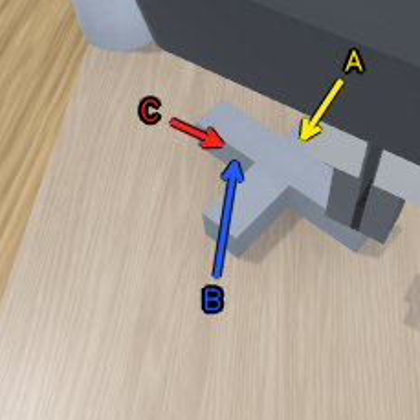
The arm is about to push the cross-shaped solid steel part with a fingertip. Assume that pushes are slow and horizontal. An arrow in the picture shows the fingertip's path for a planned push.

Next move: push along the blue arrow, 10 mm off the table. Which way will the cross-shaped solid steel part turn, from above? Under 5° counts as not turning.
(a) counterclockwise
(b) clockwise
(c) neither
b
